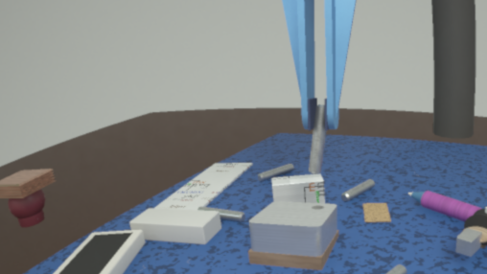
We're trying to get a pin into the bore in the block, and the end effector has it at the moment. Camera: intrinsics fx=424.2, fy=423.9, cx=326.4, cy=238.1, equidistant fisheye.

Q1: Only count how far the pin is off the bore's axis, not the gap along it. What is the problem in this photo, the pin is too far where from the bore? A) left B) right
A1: A

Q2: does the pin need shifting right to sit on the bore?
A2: yes

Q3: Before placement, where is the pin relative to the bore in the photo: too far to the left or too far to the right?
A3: It's too far to the left.

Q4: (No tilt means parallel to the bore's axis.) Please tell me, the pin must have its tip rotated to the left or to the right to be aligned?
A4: To the right.

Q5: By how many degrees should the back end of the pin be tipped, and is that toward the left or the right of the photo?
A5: 7.9°, toward the left.
